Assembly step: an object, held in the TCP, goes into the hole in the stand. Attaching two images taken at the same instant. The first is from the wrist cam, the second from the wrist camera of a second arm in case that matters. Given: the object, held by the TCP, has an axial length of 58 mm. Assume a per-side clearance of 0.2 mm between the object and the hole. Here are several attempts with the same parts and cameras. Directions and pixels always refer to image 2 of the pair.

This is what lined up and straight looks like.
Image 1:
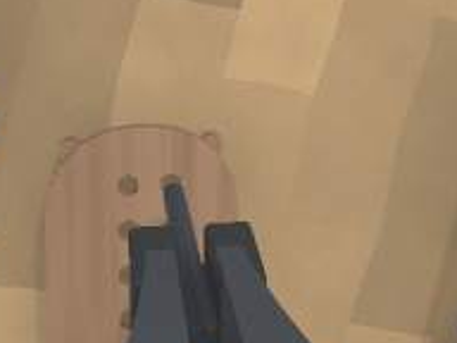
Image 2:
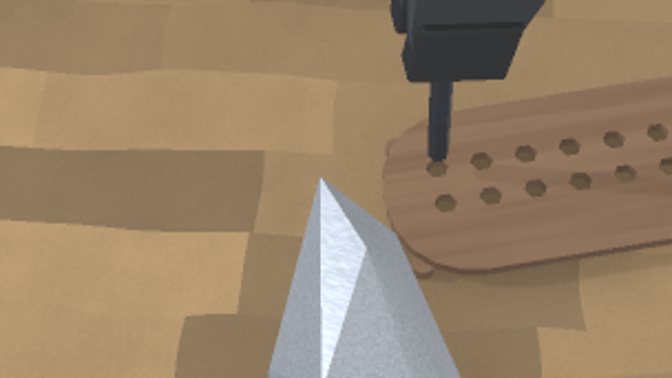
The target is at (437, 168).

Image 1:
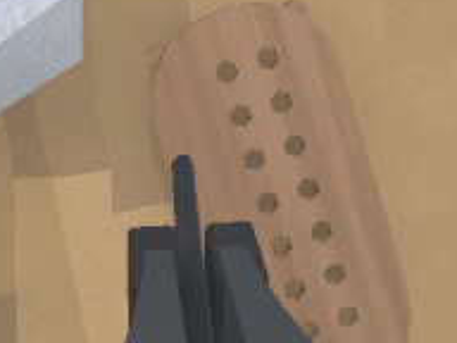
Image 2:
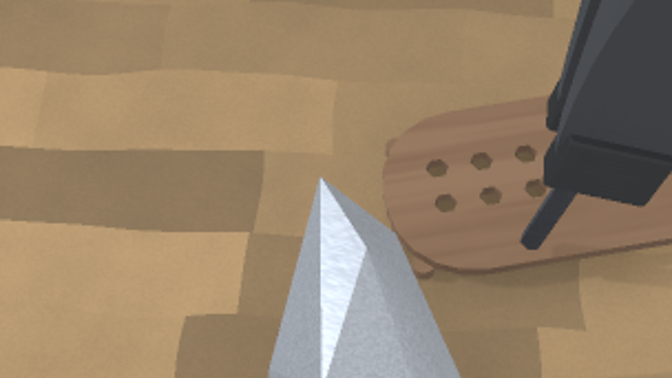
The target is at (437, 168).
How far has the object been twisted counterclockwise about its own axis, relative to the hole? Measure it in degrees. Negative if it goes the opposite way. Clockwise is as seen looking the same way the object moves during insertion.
+2
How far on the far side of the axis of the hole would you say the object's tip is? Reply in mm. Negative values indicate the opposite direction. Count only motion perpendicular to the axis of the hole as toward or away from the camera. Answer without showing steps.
-18.6
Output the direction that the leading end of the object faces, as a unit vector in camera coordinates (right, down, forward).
[-0.17, 0.42, 0.89]

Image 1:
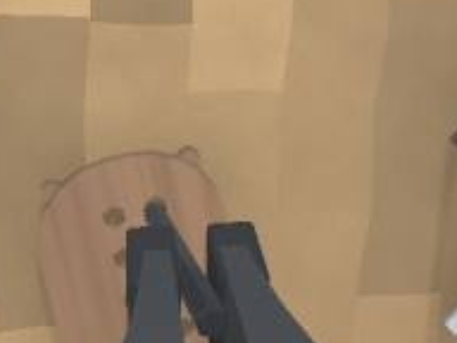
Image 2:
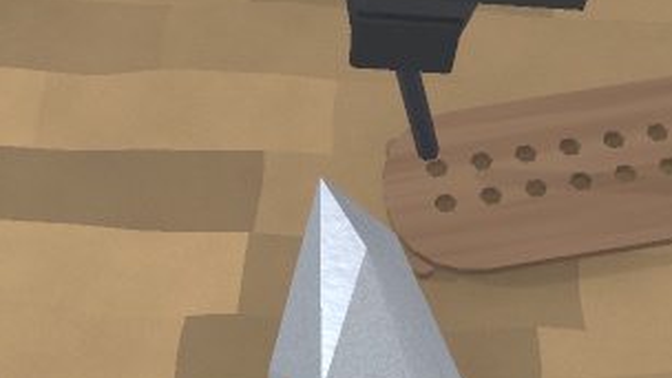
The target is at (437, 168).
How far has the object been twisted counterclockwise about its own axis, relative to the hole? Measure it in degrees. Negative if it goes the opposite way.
-2
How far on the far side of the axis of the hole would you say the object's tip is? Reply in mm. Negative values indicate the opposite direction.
-1.1
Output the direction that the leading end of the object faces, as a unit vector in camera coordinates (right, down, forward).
[0.23, 0.54, 0.81]

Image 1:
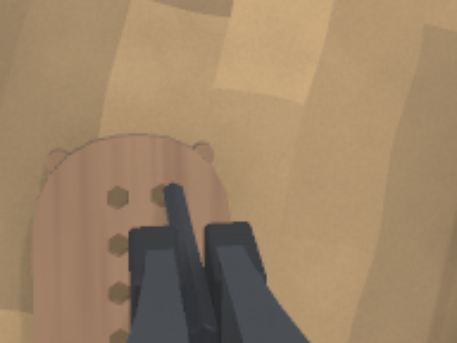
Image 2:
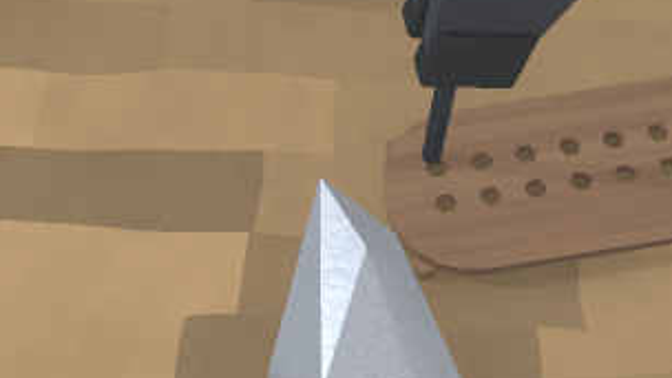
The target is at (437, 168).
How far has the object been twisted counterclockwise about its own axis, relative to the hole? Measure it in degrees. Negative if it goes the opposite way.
+3
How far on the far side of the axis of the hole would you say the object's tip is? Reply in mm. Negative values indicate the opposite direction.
+2.0
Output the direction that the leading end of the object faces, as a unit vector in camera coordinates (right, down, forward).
[-0.05, 0.47, 0.88]

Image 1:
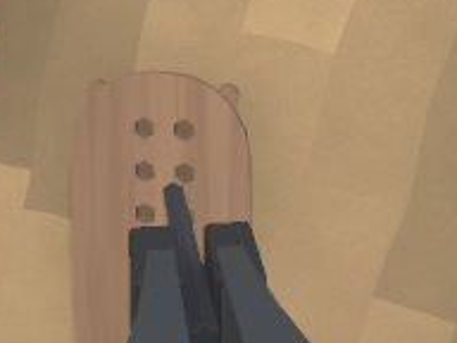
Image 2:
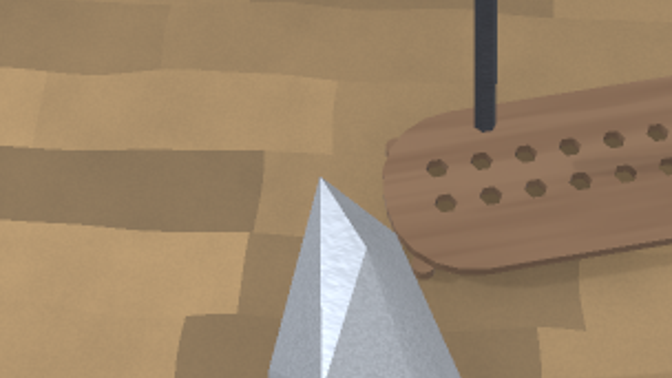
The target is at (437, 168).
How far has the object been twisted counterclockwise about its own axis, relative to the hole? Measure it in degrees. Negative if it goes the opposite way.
0
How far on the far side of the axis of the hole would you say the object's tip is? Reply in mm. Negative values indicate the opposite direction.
+3.1
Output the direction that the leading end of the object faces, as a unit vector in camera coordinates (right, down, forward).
[0.08, 0.72, 0.69]

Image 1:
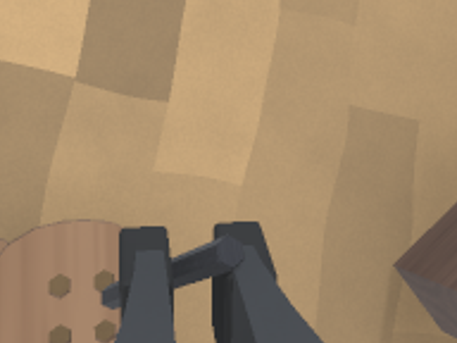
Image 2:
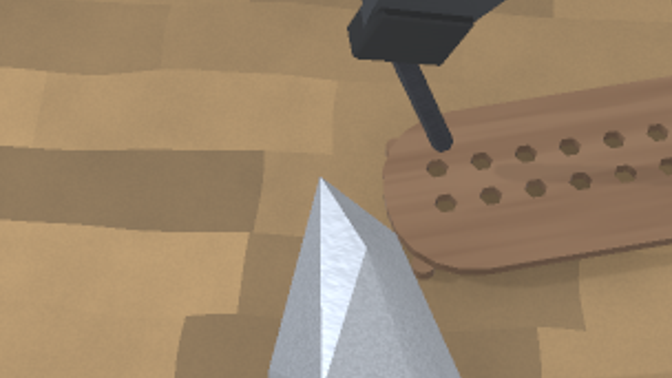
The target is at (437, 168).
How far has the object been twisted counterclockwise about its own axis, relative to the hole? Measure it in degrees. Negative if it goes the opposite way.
+1
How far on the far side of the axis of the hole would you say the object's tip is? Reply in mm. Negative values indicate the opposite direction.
+0.6
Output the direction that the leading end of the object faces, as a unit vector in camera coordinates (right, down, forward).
[0.37, 0.55, 0.74]
